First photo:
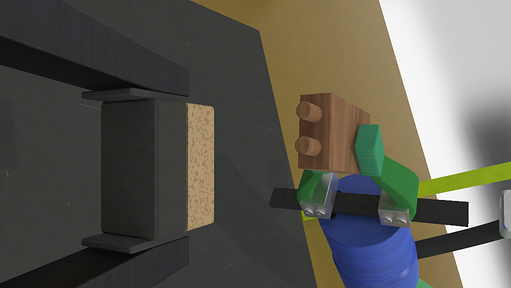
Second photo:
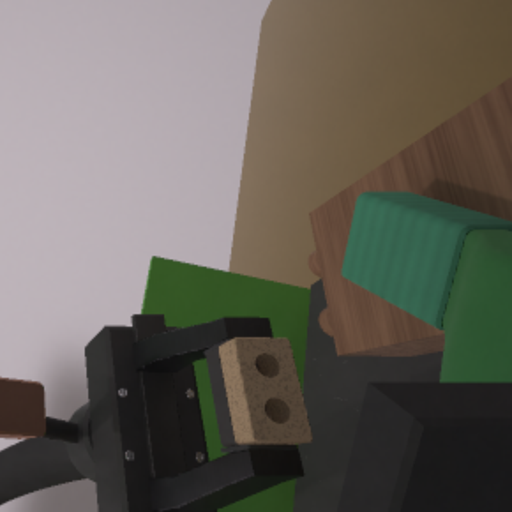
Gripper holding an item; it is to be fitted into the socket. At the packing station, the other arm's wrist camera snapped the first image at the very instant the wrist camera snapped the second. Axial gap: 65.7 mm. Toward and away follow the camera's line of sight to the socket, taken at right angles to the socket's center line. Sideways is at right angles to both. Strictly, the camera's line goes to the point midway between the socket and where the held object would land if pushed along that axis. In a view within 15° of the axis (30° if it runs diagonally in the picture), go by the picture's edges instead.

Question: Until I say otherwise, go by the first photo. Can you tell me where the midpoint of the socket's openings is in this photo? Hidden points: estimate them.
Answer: (187, 164)

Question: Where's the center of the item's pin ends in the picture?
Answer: (303, 127)

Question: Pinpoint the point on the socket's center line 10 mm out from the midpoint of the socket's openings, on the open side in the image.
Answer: (204, 162)

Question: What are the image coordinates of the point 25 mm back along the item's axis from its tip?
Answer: (323, 133)

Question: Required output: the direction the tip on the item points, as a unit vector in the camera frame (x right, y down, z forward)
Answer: [-0.53, -0.10, -0.84]

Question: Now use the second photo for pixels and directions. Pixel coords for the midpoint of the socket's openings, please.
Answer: (272, 387)

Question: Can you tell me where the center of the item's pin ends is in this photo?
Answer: (327, 293)

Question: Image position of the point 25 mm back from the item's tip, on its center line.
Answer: (387, 269)

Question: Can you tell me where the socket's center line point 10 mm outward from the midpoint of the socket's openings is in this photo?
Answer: (287, 382)

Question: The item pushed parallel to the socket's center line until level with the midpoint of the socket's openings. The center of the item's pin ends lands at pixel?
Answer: (222, 348)

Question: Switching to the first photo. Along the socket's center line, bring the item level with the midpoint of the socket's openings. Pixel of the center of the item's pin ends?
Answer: (228, 119)

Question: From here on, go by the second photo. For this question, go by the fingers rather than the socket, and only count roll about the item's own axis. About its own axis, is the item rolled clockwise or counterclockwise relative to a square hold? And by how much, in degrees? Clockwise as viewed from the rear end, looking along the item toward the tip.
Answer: 1° clockwise

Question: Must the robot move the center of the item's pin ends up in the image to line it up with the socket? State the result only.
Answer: No

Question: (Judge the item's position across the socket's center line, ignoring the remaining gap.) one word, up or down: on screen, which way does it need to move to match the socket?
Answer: down

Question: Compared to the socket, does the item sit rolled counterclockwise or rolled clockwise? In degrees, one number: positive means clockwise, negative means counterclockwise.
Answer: 0

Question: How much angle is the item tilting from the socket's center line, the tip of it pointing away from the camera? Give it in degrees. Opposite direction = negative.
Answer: 6

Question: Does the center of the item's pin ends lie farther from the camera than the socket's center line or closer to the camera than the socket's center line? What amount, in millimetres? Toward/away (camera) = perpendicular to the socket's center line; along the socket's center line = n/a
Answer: 9.3 mm closer

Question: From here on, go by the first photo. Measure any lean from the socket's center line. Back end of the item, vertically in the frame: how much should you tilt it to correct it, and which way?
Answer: 6°, up
